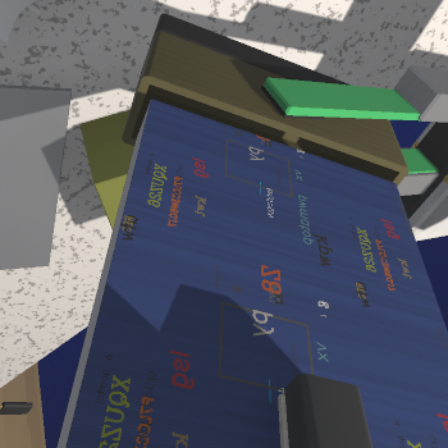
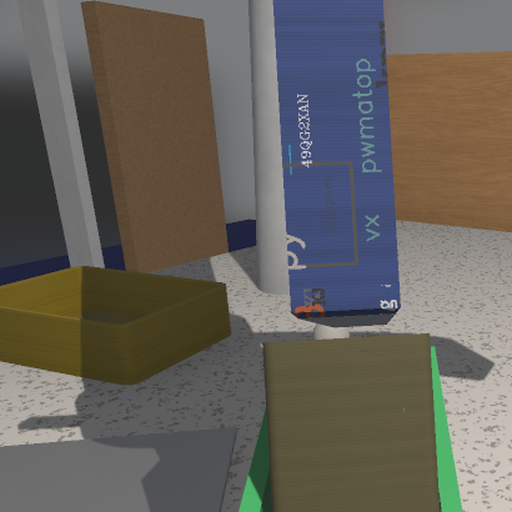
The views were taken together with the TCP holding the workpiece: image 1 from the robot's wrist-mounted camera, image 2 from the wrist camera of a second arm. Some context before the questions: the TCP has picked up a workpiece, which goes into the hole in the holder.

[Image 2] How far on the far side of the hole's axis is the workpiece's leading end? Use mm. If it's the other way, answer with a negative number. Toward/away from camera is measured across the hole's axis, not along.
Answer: 0
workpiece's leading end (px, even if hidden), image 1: [268, 162]
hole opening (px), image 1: [268, 155]
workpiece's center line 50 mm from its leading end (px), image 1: [276, 282]
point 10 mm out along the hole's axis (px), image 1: [269, 174]
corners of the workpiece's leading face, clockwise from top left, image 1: [152, 100], [392, 183], [367, 215], [137, 140]
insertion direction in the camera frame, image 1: [0.01, -0.63, 0.78]
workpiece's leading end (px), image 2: [355, 322]
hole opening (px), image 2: [356, 338]
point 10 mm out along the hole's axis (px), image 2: [353, 295]
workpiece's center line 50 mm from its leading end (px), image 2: [343, 111]
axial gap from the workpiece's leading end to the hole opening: 4 mm
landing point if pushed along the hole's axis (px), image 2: [356, 338]
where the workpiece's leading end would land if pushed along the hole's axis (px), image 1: [268, 155]
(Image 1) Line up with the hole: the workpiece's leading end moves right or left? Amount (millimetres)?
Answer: 0 mm
